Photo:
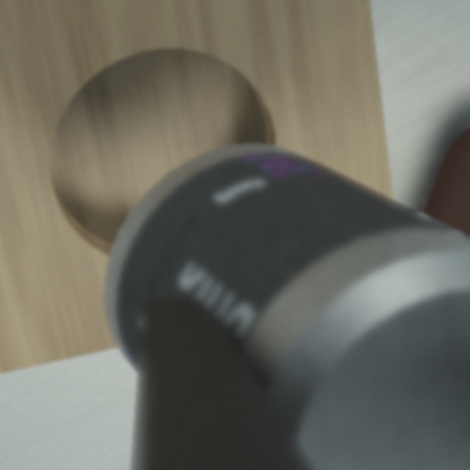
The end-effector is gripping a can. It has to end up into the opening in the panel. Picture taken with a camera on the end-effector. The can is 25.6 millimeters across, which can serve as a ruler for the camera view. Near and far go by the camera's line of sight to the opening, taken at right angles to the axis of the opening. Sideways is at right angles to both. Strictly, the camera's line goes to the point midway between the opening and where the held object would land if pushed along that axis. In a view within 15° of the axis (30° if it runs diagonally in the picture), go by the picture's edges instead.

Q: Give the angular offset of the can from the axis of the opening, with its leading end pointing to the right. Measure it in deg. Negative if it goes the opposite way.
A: -13
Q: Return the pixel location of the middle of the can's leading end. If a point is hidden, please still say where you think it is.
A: [222, 268]
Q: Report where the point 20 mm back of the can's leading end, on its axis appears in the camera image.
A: [330, 351]
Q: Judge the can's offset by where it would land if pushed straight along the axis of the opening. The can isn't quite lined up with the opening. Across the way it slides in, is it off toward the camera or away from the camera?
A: away
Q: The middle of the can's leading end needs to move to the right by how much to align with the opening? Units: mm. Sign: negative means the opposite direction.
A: -0.2
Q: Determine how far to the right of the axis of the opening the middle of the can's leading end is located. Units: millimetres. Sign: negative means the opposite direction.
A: +0.2
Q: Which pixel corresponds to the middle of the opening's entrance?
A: [162, 161]
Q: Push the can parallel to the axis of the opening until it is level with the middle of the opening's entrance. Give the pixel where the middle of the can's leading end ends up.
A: [168, 167]
